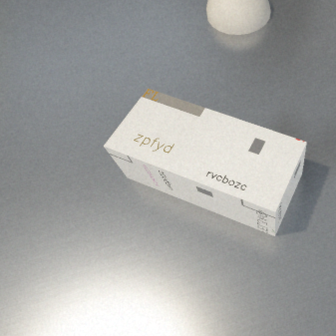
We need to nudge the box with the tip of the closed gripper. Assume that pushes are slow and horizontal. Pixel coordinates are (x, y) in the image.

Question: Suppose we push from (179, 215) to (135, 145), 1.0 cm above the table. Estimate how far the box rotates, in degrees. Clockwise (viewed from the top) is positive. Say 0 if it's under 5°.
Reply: 18
